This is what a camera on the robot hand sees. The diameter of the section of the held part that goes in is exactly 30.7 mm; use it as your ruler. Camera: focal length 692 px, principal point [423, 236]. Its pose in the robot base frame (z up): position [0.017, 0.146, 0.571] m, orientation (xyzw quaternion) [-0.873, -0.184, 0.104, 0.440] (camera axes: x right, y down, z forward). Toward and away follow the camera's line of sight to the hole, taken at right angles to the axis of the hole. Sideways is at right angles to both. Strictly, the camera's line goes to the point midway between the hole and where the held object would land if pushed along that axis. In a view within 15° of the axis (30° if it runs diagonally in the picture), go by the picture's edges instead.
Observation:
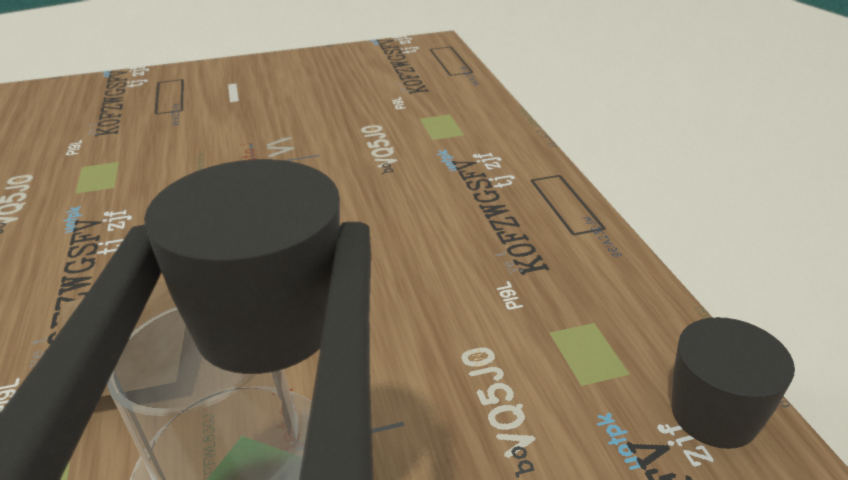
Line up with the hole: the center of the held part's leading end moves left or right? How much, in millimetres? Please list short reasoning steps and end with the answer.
Leading end at [265, 324], hole at [191, 350]
Gap along the axis ≈ 10.1 mm
Pushed straight in, it lands at [276, 361]
Its miss has a component of 77.3 px right
Scale that way ≈ 5.12 px/mm
Offset = 77.3 / 5.12 = 15.1 mm
Final answer: 15.1 mm left
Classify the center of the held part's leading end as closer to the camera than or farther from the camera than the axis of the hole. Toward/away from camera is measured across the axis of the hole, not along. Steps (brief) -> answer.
Leading end at [265, 324], hole at [191, 350]
Gap along the axis ≈ 10.1 mm
Pushed straight in, it lands at [276, 361]
Its miss has a component of 39.1 px closer to the camera
Scale that way ≈ 3.18 px/mm
Offset = 39.1 / 3.18 = 12.3 mm
Final answer: Closer
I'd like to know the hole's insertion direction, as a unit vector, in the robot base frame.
[0.07, 0.00, -1.00]
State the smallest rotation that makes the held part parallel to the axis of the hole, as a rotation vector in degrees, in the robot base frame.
[2, -4, 0]
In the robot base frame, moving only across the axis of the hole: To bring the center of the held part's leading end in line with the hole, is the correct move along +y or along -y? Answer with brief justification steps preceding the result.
Move right ≈ -15.1 mm, along [0.65, 0.76, 0.05]
Move farther from the camera ≈ 12.3 mm, along [-0.76, 0.65, -0.05]
y: -15.1 × 0.76 + 12.3 × 0.65 = -3.5 mm
Final answer: -y
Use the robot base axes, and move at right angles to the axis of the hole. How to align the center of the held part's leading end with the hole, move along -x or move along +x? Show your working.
Move right ≈ -15.1 mm, along [0.65, 0.76, 0.05]
Move farther from the camera ≈ 12.3 mm, along [-0.76, 0.65, -0.05]
x: -15.1 × 0.65 + 12.3 × -0.76 = -19.2 mm
Final answer: -x
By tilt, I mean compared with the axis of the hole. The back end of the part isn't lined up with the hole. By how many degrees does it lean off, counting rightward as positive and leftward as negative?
+4°
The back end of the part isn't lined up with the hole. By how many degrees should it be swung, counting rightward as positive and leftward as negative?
-4°
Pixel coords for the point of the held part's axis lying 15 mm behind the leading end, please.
[254, 261]
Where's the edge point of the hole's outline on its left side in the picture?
[113, 377]
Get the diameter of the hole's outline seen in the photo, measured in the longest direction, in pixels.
159
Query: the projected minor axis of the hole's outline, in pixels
95
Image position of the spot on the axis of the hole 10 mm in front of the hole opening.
[177, 314]
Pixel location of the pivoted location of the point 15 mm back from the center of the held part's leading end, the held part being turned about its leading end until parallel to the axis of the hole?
[248, 262]
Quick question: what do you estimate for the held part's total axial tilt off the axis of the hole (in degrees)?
4
